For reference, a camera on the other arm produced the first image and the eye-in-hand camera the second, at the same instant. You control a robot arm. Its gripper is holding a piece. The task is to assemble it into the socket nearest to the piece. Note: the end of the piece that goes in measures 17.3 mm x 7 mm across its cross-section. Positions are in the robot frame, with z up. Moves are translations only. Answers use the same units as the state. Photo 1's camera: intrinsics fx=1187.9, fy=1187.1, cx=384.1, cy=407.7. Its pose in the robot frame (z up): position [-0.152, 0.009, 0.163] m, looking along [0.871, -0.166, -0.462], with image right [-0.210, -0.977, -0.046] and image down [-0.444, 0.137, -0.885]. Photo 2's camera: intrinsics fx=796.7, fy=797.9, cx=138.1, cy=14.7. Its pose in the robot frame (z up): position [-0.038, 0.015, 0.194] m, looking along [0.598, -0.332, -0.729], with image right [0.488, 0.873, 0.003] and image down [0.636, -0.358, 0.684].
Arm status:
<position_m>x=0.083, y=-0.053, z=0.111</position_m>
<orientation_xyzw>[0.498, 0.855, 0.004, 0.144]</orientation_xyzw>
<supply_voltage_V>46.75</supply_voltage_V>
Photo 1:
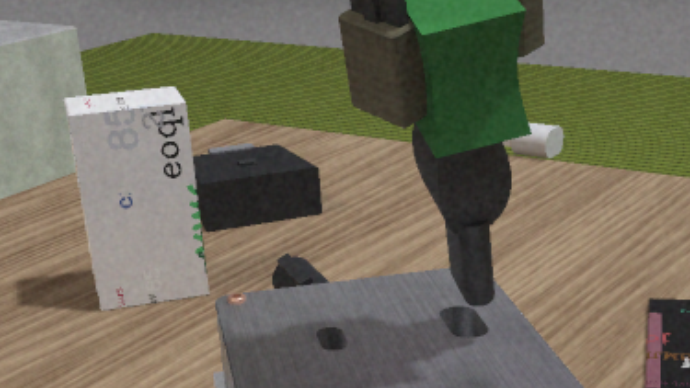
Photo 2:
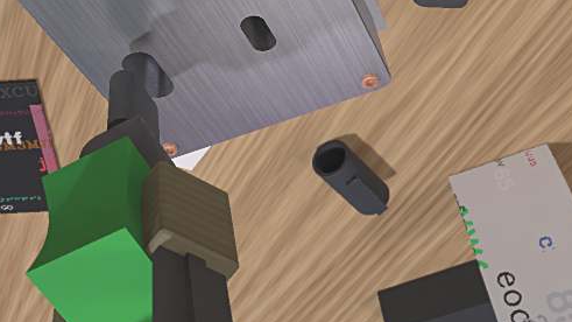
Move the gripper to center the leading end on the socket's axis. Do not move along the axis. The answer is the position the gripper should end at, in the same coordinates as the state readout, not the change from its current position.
x=0.090, y=-0.053, z=0.111

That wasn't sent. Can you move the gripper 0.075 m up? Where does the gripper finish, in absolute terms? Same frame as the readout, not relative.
x=0.083, y=-0.053, z=0.186
